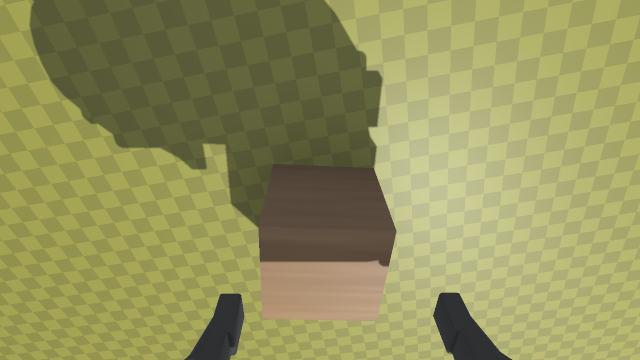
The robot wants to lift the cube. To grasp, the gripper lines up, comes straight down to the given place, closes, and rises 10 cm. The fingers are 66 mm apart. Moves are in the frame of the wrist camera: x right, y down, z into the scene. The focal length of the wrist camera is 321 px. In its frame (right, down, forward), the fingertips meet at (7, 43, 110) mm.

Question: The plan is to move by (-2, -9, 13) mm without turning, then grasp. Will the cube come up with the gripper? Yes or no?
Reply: Yes

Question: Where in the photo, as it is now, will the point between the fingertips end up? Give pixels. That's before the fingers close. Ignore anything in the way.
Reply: (331, 267)

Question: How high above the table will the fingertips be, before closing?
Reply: 39 mm

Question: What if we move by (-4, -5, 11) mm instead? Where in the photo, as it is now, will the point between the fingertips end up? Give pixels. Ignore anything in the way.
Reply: (328, 281)

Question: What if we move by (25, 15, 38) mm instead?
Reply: (388, 303)

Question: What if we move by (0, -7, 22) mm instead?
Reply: (336, 266)

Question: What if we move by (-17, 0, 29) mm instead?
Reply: (296, 278)
